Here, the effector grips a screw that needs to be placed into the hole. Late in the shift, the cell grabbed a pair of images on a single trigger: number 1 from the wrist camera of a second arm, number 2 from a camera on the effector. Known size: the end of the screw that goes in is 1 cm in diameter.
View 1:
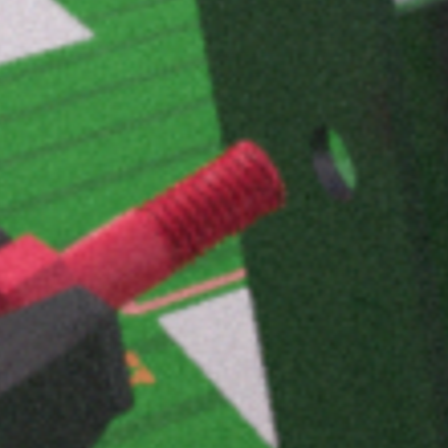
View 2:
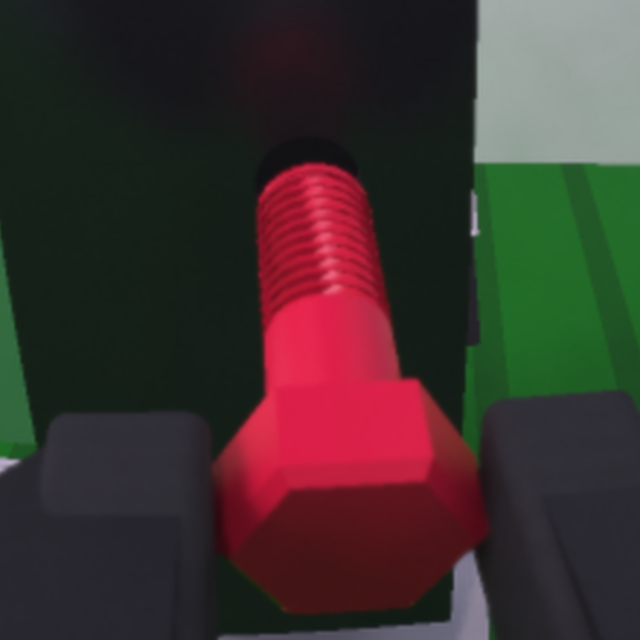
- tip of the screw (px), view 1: [262, 173]
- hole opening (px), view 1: [331, 164]
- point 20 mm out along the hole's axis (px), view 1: [200, 218]
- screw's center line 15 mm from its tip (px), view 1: [166, 234]
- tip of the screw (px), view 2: [312, 207]
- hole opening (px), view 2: [307, 186]
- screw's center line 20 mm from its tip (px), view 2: [331, 365]
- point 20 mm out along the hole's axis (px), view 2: [321, 287]
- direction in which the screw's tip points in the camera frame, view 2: [-0.08, -0.50, 0.86]
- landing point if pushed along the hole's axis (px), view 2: [306, 162]
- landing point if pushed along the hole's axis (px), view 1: [328, 146]
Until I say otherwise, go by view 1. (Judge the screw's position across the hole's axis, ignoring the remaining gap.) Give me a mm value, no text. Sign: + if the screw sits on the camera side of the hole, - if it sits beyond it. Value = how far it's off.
1
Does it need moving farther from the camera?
Yes.
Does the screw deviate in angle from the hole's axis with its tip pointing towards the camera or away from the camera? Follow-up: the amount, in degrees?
4° towards
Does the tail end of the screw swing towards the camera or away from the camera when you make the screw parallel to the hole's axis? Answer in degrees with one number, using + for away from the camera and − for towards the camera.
-4
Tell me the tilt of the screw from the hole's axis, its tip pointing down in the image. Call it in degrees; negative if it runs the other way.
-10
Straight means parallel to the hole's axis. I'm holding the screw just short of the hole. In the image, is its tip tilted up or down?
Up
